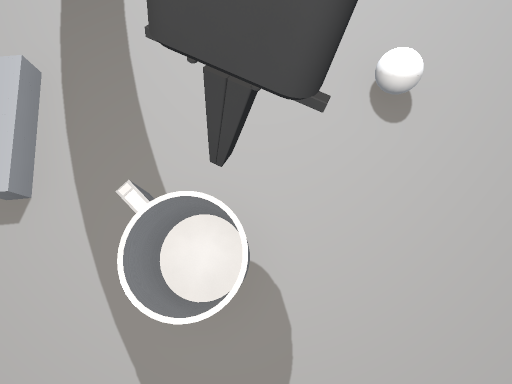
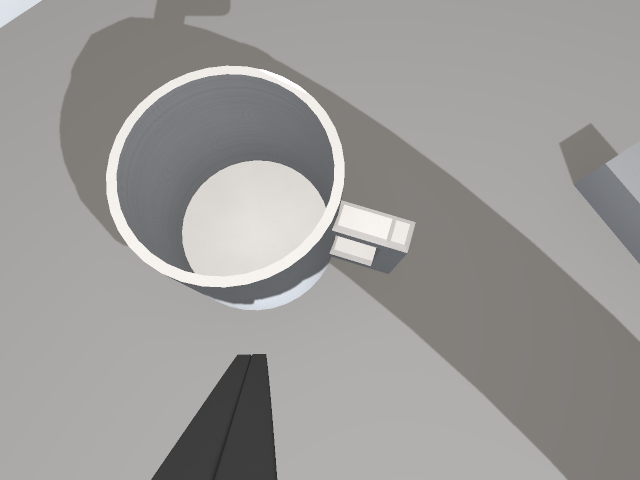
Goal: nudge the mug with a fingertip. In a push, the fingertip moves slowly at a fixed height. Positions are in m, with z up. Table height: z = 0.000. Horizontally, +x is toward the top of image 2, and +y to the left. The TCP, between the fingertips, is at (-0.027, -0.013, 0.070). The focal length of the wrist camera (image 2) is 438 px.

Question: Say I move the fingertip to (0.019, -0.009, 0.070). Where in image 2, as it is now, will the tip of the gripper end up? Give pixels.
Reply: (246, 233)

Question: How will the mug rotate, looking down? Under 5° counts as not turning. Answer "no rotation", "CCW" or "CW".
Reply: no rotation
